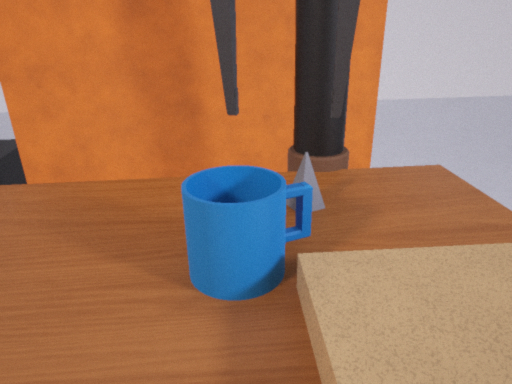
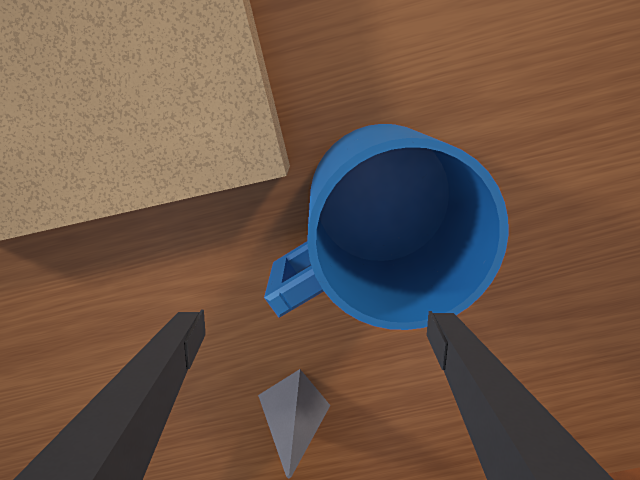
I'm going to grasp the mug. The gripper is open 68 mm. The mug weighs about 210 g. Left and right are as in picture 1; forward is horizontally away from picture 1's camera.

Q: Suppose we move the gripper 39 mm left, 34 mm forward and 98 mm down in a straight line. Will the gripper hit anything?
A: Yes
